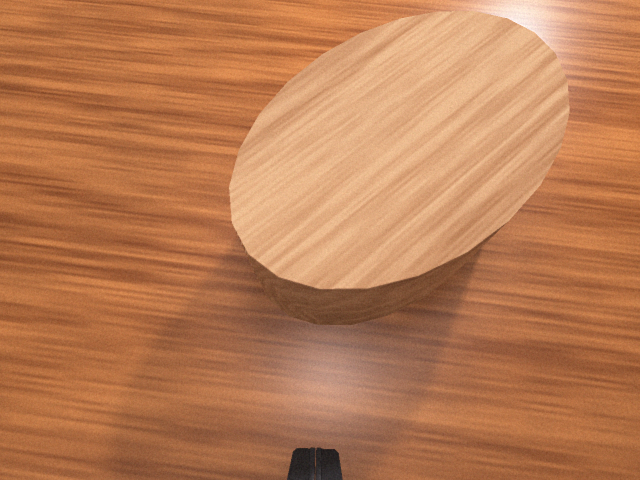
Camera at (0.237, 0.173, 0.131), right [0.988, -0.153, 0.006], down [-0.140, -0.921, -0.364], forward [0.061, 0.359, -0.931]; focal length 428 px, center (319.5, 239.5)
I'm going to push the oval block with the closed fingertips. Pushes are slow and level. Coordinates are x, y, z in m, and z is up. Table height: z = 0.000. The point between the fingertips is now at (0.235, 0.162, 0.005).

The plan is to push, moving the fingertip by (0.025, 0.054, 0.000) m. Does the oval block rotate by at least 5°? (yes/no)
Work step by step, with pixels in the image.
The push goes from (315, 454) to (370, 251).
In the image, it goes mostly up.
The center of mass is at (393, 174). Projected to the push's height, it's at (385, 200).
The push's line passes through the center of mass.
Pushing up, through the center of mass, slides it with almost no turn.
Answer: no

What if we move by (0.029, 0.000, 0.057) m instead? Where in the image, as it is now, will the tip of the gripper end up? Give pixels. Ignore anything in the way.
(517, 461)
